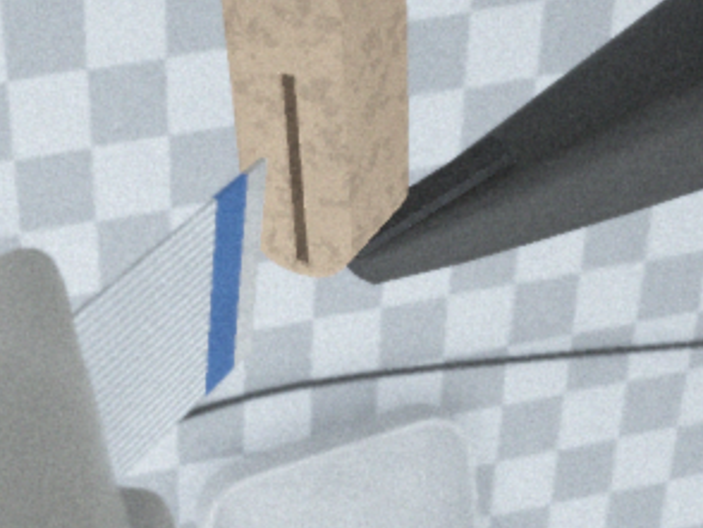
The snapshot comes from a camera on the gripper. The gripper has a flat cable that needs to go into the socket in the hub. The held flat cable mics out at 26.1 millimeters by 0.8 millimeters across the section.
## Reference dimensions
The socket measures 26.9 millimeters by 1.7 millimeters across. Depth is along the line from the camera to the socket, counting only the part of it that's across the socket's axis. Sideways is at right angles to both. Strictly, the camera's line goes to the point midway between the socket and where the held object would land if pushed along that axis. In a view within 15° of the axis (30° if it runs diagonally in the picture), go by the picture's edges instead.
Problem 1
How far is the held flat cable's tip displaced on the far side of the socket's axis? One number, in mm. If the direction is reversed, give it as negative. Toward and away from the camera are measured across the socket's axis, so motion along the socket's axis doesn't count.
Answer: -2
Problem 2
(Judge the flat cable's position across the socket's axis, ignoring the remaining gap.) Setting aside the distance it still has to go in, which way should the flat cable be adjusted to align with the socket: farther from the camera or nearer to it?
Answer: Farther
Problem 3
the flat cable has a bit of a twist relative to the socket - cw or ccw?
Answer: cw
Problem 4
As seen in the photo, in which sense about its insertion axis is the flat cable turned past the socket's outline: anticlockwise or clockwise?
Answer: clockwise
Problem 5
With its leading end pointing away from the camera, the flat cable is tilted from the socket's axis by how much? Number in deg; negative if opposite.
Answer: 8
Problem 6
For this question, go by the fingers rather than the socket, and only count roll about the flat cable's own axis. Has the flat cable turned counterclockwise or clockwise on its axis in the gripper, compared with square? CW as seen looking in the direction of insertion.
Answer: clockwise
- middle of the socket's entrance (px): (294, 174)
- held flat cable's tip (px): (255, 259)
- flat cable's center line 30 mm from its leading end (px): (101, 398)
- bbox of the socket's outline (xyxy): [280, 74, 307, 264]
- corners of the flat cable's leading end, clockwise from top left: (260, 159), (267, 161), (251, 350), (245, 347)
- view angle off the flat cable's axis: 43°
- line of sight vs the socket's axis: 47°
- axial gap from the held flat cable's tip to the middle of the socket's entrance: 15 mm
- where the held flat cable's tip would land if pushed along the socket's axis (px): (324, 187)
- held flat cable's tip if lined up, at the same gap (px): (224, 244)
